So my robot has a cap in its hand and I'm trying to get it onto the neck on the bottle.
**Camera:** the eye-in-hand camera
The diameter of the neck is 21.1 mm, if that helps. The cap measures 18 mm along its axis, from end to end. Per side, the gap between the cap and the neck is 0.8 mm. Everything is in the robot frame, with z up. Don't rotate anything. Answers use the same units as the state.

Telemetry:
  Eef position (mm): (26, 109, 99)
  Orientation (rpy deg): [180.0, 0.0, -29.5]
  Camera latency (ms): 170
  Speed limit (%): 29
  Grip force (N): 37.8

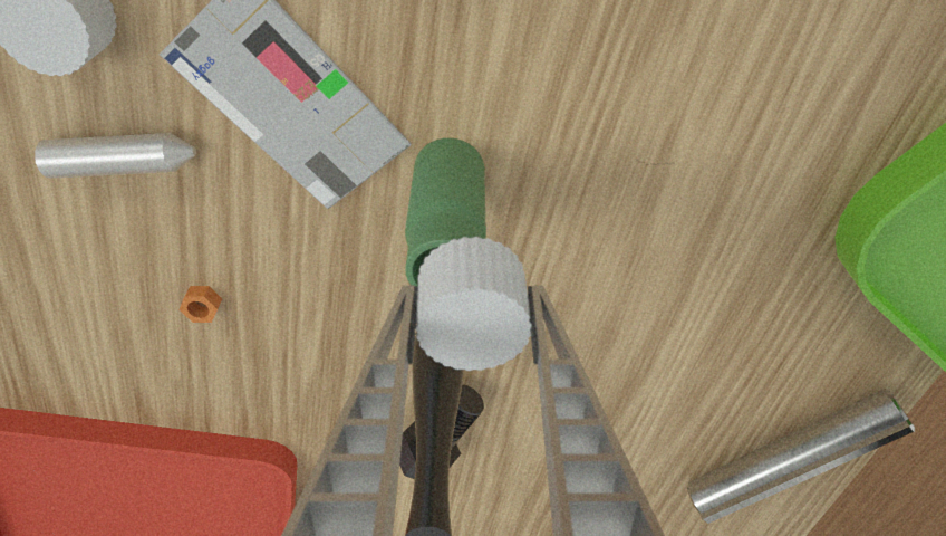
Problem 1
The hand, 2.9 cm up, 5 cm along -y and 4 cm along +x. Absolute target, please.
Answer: (66, 59, 128)
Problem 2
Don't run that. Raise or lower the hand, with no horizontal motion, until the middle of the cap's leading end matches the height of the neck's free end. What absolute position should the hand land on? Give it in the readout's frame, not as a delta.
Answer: (26, 109, 83)
